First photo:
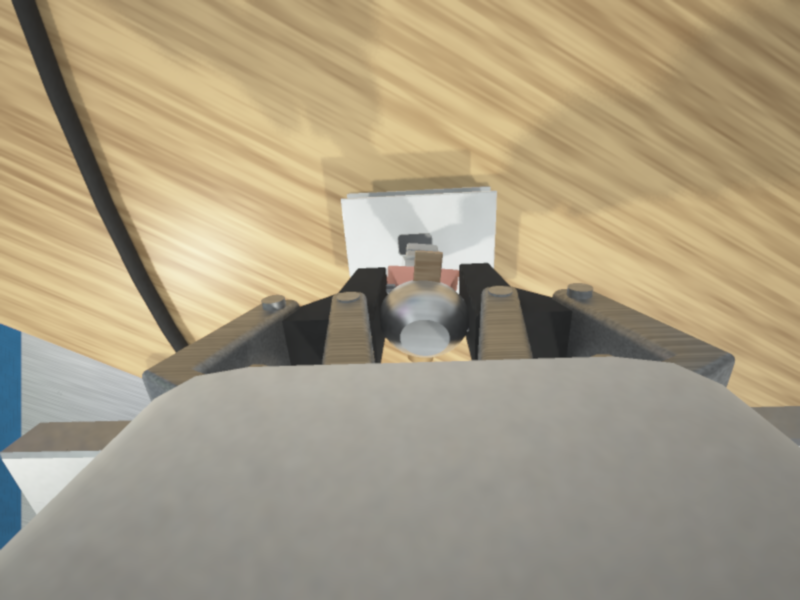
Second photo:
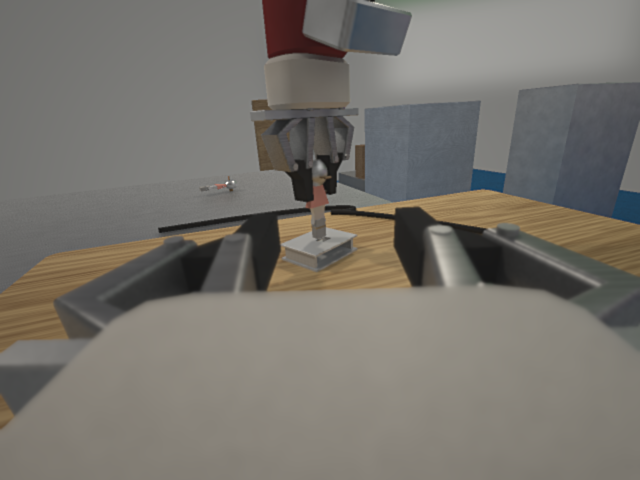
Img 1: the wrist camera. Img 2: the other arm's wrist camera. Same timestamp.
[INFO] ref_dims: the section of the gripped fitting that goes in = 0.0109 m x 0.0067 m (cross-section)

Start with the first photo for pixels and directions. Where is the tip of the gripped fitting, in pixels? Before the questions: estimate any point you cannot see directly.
x=421, y=252
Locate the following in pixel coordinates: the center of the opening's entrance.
x=414, y=244
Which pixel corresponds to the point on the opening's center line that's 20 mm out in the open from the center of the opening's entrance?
x=414, y=261
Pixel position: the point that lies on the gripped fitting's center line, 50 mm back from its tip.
x=423, y=311
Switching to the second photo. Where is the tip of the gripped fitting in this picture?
x=319, y=236
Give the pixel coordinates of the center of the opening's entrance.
x=323, y=239
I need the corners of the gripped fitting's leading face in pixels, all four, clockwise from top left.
x=312, y=237, x=321, y=234, x=326, y=235, x=317, y=239
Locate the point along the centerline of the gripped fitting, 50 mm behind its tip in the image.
x=315, y=177
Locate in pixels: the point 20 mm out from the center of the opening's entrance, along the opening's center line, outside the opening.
x=322, y=216
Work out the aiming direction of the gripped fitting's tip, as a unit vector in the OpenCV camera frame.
[0.06, 0.93, 0.36]
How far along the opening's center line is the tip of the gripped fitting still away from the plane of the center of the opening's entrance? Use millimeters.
2.8 mm
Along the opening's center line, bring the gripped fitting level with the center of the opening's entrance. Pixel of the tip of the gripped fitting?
x=319, y=239
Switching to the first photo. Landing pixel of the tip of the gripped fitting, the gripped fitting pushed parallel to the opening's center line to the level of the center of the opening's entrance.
x=421, y=250
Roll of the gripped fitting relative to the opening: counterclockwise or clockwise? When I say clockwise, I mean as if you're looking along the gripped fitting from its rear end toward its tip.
Clockwise
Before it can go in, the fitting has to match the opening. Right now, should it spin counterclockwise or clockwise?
counterclockwise
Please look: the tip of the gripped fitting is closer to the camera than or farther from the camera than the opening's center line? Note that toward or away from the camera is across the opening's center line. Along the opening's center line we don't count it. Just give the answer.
Farther
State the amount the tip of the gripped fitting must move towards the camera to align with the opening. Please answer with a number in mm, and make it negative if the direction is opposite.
2.2
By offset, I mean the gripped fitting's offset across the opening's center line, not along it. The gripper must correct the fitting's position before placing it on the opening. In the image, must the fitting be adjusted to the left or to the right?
To the left
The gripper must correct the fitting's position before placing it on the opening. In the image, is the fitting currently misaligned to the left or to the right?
To the right
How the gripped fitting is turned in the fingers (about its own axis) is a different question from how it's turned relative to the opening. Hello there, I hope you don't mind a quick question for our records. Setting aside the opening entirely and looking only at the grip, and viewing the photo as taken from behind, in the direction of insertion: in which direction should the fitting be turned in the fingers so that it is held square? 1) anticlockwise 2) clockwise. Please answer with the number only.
1
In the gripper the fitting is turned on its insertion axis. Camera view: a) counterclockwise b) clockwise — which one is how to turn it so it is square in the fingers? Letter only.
a
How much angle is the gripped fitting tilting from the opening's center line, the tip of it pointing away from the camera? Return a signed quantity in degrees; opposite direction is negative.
0
